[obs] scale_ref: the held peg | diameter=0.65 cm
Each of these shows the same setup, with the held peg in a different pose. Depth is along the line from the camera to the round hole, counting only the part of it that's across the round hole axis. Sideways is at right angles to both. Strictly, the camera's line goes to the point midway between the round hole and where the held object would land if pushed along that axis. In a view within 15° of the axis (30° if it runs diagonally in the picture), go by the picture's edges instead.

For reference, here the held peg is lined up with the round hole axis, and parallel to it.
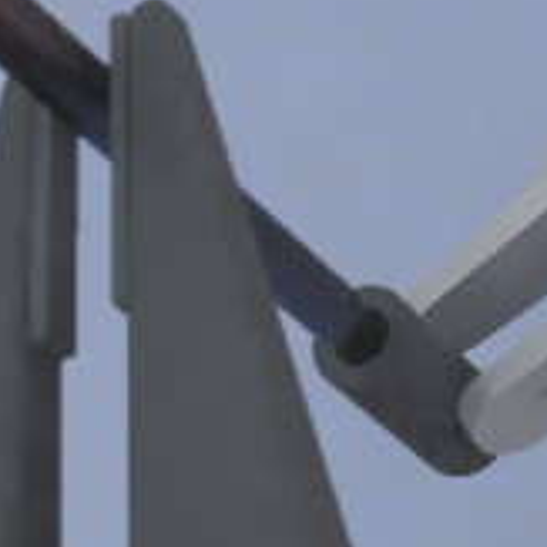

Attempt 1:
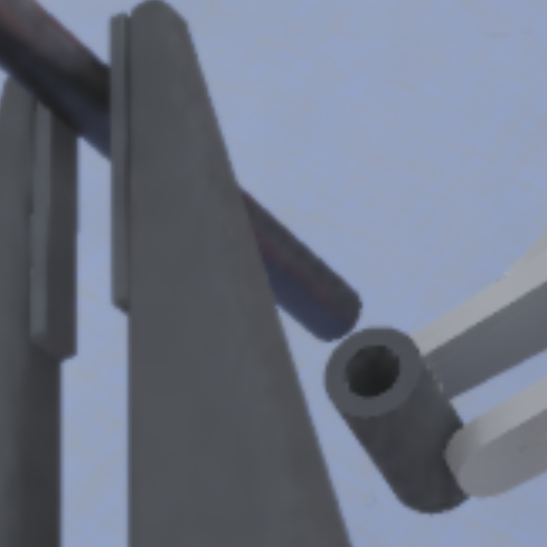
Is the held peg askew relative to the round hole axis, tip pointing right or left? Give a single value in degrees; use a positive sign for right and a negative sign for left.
10.8

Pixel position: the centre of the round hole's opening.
(372, 370)

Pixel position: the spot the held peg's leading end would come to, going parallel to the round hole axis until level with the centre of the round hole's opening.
(402, 419)

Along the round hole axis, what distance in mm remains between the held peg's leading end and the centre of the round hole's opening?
21.5 mm

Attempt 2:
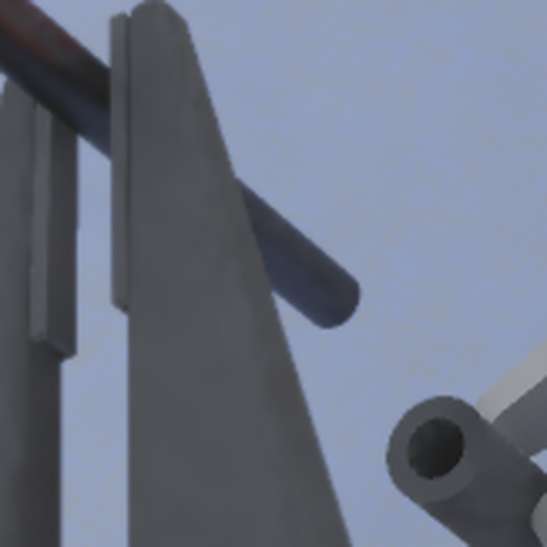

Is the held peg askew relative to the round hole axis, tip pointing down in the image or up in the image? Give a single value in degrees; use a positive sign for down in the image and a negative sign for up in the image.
-1.3

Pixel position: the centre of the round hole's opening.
(435, 448)

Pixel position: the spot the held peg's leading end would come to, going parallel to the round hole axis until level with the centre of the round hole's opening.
(414, 371)

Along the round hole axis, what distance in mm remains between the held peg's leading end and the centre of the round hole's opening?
17.2 mm

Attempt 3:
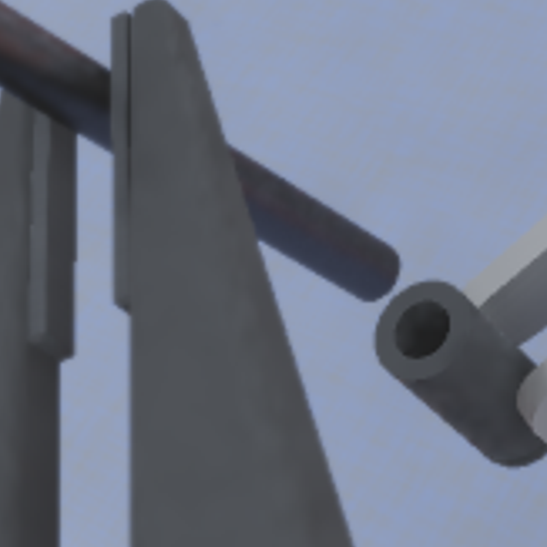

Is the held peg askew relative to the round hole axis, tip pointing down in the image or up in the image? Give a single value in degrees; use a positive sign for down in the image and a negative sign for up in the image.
-8.1

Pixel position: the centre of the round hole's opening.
(421, 329)

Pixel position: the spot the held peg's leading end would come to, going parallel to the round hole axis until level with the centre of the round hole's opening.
(432, 325)

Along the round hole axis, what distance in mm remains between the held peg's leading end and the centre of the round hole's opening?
12.3 mm

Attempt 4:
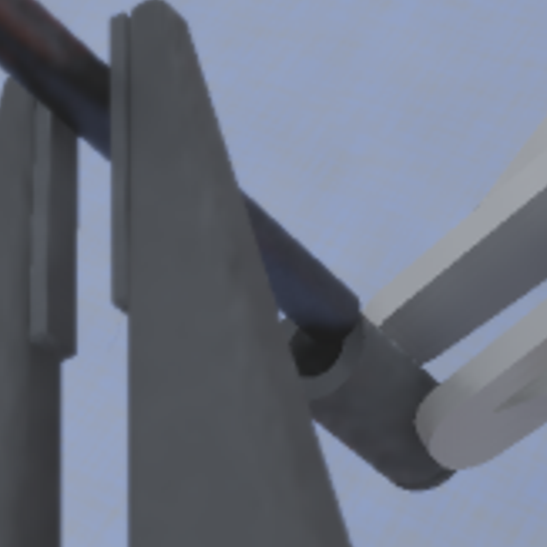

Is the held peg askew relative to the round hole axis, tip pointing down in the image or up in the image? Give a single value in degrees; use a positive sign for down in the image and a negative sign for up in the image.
0.3

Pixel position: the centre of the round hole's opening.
(314, 347)

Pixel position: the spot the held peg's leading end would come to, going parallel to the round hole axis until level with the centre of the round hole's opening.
(334, 316)

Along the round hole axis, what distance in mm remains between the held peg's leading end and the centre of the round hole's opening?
0.2 mm

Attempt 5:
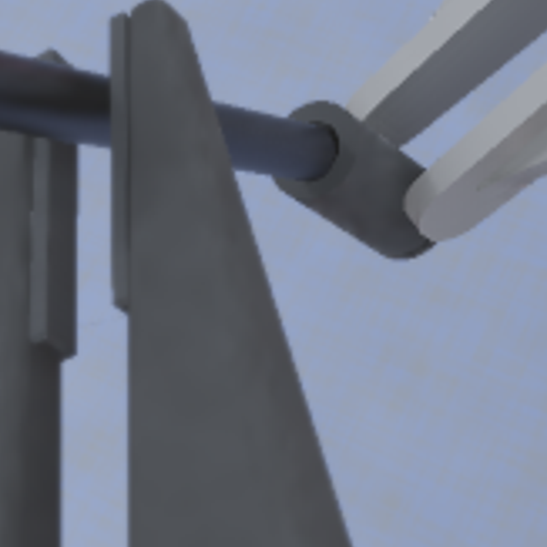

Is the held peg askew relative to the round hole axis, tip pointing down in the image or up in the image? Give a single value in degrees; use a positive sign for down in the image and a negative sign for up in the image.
-9.6

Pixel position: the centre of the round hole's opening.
(312, 149)

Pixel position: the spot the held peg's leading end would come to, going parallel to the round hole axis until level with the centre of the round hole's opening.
(316, 158)

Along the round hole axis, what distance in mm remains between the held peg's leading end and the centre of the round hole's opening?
1.9 mm

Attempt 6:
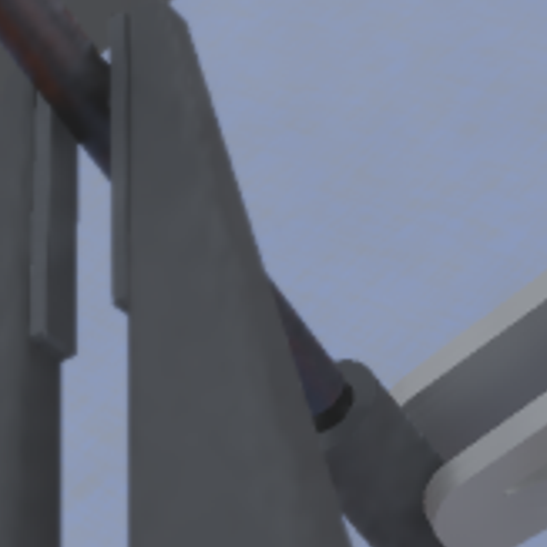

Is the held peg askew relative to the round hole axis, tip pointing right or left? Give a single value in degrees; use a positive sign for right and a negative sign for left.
-1.9

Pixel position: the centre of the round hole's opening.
(325, 406)

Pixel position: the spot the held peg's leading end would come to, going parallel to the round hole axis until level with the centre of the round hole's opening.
(340, 420)

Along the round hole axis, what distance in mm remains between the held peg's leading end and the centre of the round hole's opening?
4.7 mm

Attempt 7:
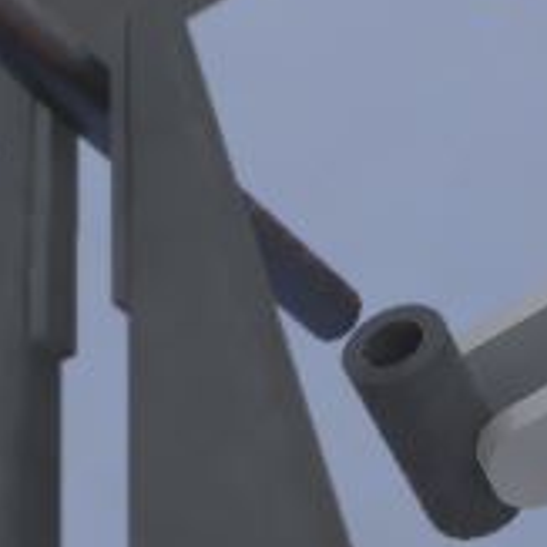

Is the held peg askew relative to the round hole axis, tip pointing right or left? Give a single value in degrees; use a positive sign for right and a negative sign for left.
13.0

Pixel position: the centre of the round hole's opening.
(392, 343)

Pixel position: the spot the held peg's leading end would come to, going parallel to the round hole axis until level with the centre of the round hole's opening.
(361, 361)

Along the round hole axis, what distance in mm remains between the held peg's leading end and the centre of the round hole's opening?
6.9 mm
